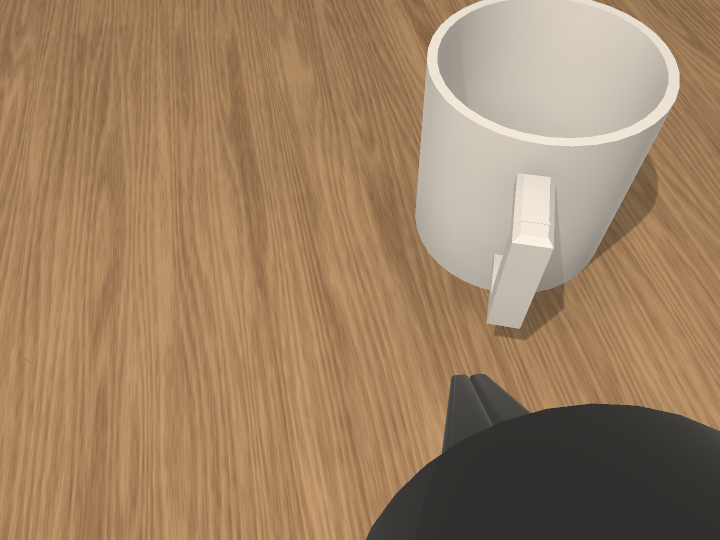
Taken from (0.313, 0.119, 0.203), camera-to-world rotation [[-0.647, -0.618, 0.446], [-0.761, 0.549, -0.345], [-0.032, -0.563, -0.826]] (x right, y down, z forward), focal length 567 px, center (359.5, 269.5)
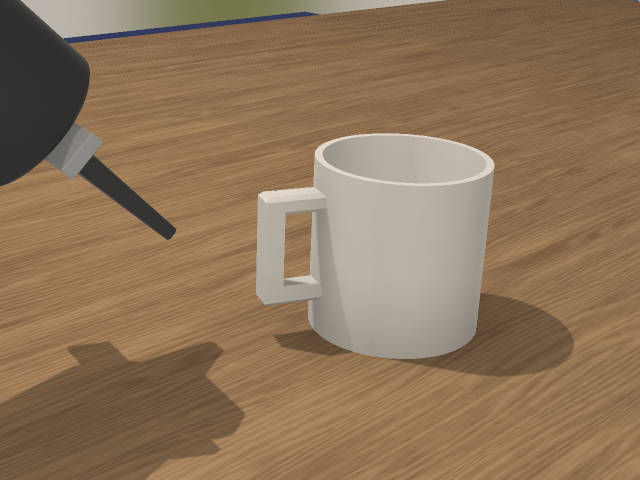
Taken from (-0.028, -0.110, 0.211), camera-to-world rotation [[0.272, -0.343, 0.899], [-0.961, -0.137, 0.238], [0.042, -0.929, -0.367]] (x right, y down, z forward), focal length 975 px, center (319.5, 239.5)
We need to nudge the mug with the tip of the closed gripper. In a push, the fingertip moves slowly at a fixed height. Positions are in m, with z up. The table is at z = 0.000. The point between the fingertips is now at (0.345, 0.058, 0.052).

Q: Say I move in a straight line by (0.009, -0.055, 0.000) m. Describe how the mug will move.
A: It slides, and turns counterclockwise by about 5° (seen from above).
